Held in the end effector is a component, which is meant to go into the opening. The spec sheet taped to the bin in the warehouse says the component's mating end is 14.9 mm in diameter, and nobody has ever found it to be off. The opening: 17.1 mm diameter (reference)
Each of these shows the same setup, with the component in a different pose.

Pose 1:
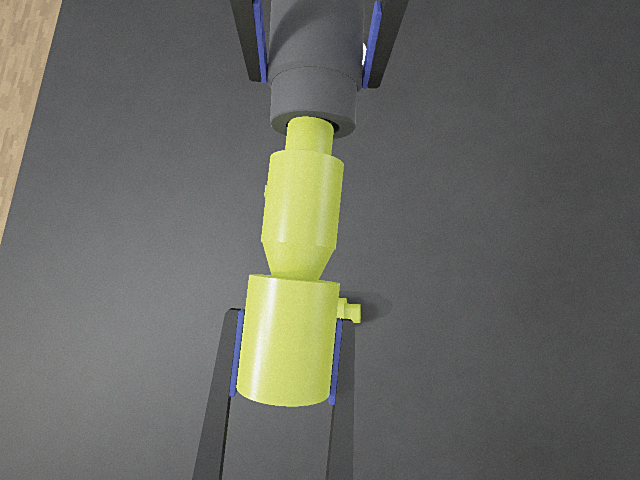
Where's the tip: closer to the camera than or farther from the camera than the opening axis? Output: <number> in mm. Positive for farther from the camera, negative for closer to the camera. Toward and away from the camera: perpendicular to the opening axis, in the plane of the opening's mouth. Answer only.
-3

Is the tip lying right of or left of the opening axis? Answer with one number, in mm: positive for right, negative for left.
-1

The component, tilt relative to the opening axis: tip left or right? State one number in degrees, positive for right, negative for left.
+3.4

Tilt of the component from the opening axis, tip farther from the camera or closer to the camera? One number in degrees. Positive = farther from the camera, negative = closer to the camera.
+1.7

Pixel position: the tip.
[311, 125]

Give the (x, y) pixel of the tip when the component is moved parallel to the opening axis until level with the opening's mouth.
[311, 124]

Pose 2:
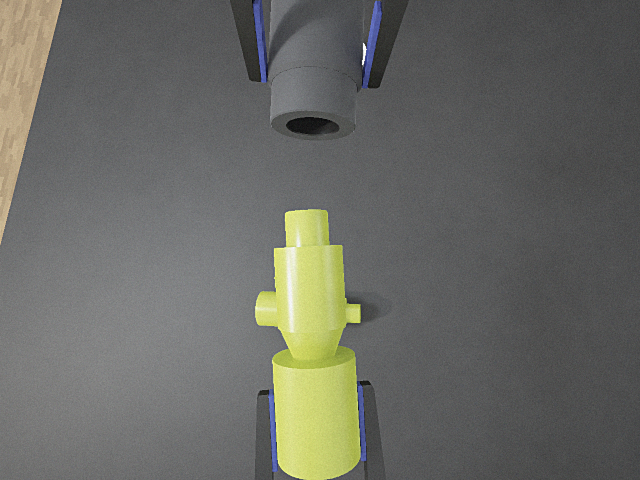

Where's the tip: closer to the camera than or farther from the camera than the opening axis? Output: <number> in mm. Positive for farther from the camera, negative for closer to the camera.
+7

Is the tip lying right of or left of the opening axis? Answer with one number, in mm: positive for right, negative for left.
-1

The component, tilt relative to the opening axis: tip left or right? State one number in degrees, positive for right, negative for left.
-5.5

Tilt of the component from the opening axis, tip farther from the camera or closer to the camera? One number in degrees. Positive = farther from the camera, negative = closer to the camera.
-1.0

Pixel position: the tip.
[306, 212]

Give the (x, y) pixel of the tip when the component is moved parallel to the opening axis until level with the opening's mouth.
[309, 134]

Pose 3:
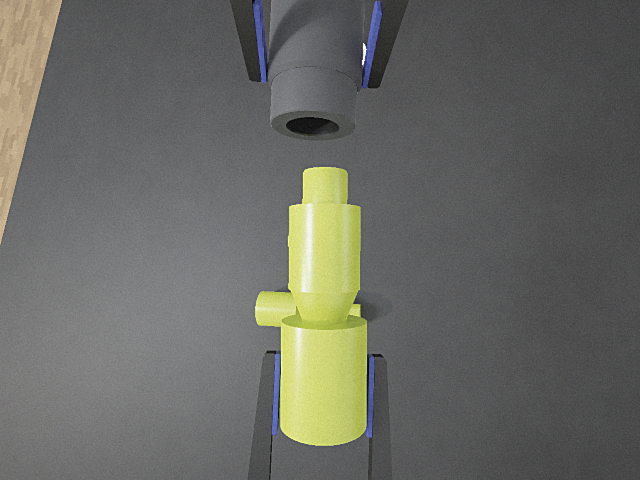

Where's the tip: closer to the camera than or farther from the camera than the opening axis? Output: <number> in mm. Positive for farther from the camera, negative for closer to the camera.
+2

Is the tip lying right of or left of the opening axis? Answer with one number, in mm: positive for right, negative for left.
+5

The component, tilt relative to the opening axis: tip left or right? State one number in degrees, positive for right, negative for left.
-2.0

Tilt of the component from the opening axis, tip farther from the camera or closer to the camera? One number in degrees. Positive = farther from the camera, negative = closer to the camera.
-1.4

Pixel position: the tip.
[325, 171]

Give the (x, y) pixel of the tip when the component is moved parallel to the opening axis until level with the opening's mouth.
[326, 129]

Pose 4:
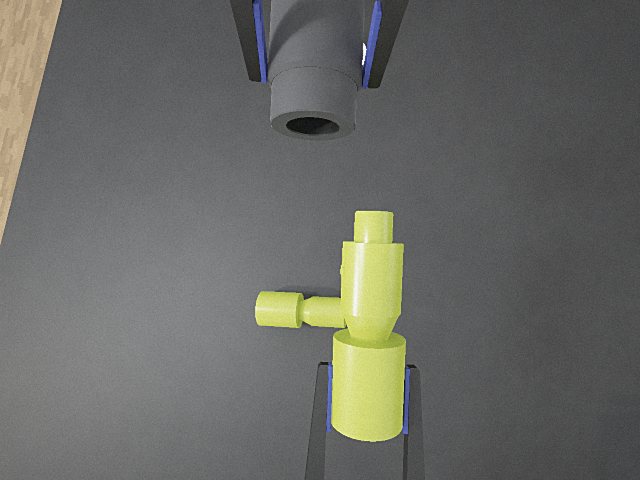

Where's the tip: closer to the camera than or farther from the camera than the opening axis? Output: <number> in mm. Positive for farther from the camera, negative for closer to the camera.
+25

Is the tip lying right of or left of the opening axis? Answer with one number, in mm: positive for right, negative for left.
+23

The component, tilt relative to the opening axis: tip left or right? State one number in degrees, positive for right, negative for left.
-0.1

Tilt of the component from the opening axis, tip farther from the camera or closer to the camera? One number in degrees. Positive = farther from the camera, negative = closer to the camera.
-4.0

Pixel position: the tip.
[374, 212]

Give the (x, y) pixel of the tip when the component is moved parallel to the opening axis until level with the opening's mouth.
[376, 150]

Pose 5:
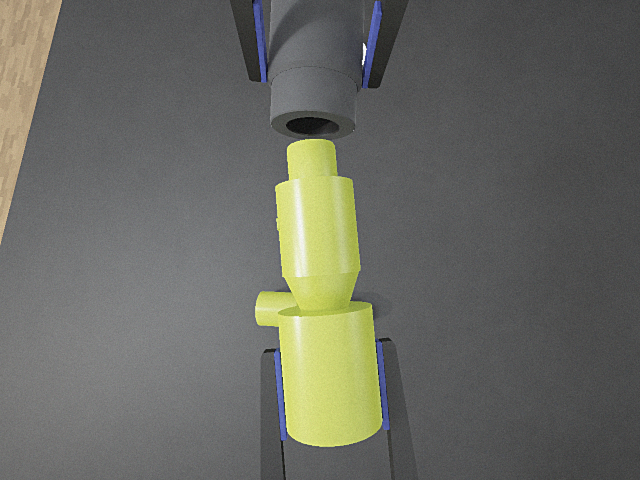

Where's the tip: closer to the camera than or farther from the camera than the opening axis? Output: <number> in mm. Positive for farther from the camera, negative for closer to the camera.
-8

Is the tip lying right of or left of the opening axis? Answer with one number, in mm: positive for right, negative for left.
0

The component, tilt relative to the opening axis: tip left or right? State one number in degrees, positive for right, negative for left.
-7.3

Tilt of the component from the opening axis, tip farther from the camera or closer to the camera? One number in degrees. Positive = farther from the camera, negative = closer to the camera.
+0.4

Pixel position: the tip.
[310, 146]

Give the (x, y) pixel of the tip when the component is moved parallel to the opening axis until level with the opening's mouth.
[312, 117]

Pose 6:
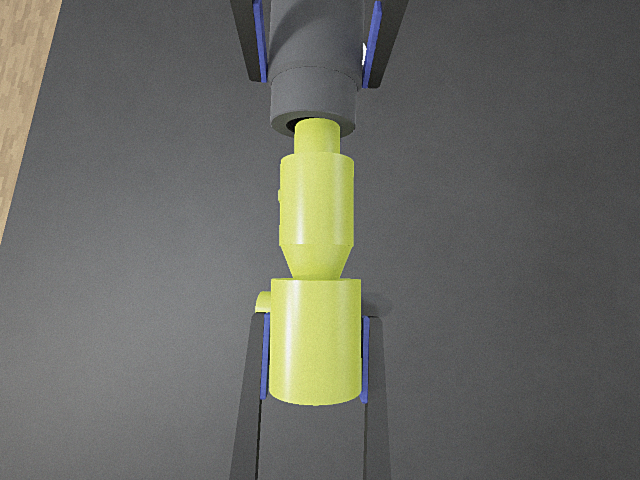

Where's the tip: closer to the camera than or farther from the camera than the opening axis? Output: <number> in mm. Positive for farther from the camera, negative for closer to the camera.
-2

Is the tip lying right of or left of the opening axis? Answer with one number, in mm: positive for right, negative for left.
+2

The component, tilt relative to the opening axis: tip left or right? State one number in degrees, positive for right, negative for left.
-1.9

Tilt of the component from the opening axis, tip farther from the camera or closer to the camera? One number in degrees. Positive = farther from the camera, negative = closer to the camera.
+1.8

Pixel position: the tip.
[317, 126]

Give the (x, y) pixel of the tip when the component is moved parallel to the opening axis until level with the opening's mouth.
[317, 125]

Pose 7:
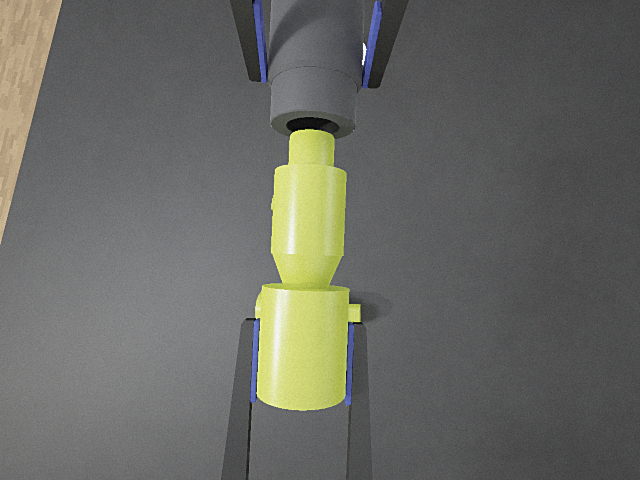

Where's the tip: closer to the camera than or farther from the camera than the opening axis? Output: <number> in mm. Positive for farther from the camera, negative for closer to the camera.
0

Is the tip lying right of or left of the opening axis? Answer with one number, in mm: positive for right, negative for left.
0

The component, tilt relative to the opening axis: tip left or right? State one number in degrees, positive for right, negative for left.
0.0

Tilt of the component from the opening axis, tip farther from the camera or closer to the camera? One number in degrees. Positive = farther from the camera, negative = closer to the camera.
0.0

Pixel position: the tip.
[312, 137]

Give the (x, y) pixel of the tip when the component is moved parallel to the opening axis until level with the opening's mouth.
[312, 127]

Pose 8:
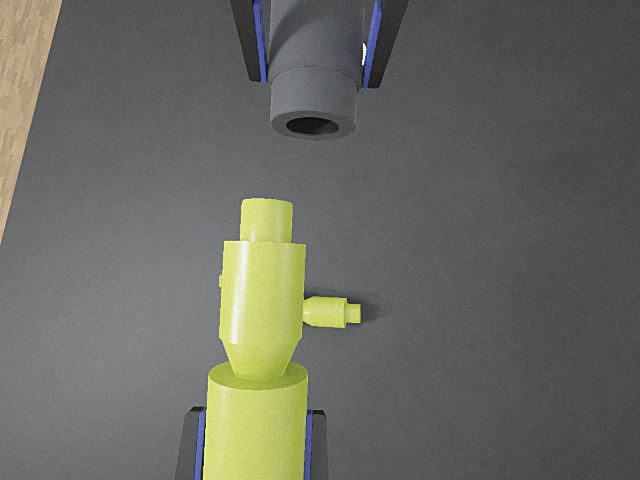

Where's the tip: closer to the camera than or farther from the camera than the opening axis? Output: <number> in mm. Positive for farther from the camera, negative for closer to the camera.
-11

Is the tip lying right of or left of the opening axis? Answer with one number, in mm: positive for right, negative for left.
-13

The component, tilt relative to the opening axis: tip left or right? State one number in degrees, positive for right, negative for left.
0.0

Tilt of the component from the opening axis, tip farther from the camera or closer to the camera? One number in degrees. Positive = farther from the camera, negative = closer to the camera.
-0.4

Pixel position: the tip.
[267, 202]

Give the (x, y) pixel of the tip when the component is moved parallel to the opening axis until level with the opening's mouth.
[272, 111]
